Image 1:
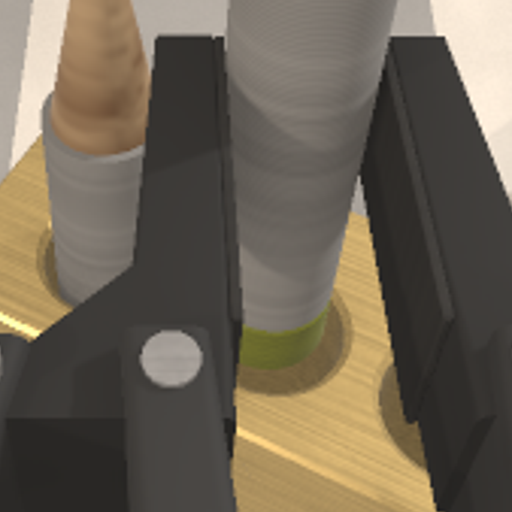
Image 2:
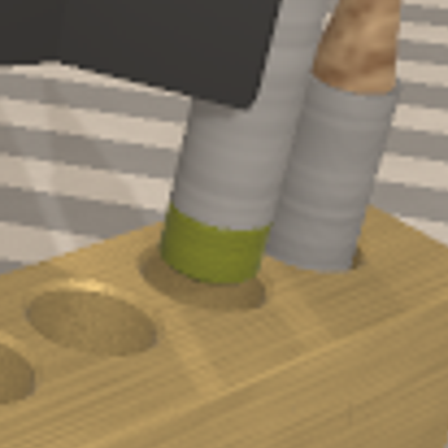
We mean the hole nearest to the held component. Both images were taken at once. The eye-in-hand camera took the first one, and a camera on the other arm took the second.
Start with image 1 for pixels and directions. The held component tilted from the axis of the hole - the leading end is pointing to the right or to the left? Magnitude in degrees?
0°
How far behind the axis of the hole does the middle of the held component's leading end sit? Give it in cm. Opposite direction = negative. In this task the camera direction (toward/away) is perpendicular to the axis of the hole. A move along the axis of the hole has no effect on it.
-0.1
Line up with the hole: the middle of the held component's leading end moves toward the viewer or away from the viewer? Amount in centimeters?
0.1 cm away
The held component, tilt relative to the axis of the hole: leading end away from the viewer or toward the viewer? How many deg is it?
0°
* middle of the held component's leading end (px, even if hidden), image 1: [264, 320]
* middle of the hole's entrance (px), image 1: [273, 324]
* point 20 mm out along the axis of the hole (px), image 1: [287, 237]
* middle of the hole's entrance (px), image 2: [205, 275]
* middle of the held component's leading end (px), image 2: [207, 262]
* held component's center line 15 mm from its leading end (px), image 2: [228, 177]
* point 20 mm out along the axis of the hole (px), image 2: [233, 162]
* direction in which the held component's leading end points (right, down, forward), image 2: [-0.15, 0.86, 0.50]
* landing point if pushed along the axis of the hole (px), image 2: [205, 271]
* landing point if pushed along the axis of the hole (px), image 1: [263, 326]
